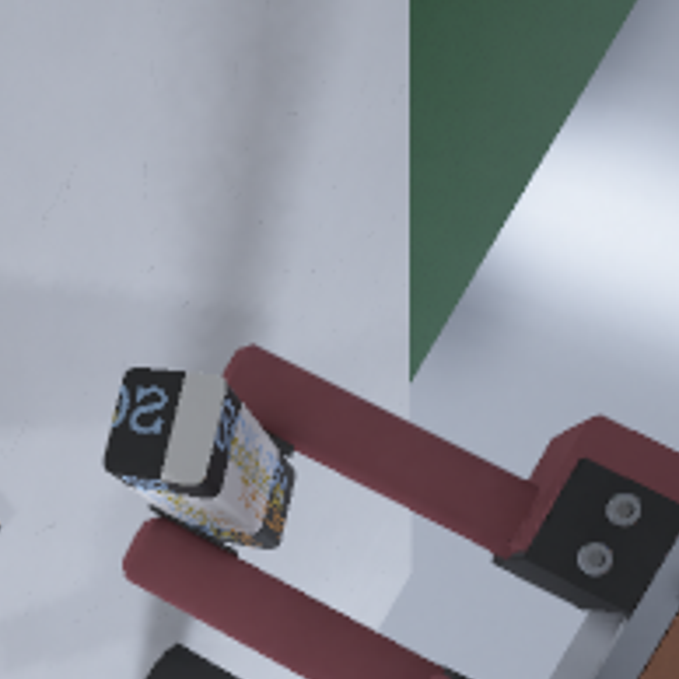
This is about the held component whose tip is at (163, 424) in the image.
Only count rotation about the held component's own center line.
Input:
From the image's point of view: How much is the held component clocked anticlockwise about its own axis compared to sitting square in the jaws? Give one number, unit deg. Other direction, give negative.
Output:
+17
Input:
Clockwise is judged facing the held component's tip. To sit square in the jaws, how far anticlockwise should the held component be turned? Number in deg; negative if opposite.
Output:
-17
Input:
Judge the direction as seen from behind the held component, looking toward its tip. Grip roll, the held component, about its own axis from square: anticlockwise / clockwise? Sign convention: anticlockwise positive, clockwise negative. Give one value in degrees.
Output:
-17
